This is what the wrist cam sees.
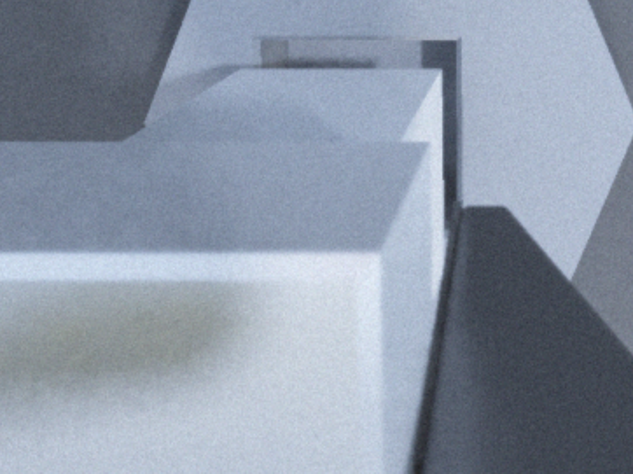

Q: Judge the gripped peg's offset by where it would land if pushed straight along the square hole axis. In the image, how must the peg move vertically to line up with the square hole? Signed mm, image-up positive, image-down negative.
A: +1 mm

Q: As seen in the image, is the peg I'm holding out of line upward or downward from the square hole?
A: downward
